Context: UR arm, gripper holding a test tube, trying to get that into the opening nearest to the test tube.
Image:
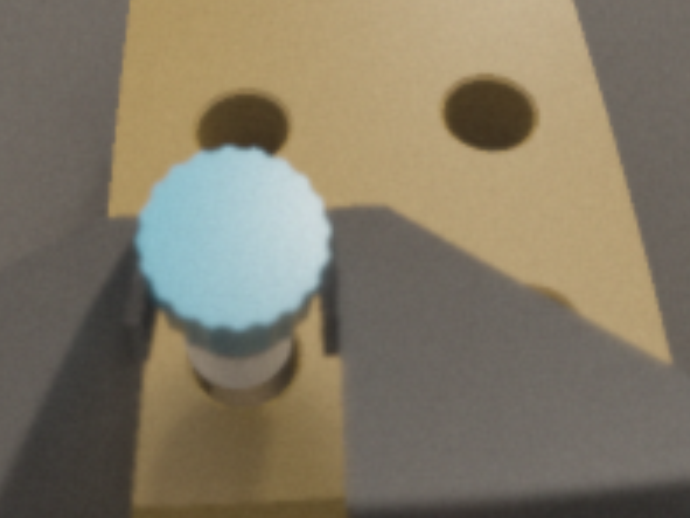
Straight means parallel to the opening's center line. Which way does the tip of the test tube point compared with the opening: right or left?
Left
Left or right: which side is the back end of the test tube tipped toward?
Right
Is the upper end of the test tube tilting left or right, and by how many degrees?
Right, 3 degrees
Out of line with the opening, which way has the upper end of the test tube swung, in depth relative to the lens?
Toward the lens
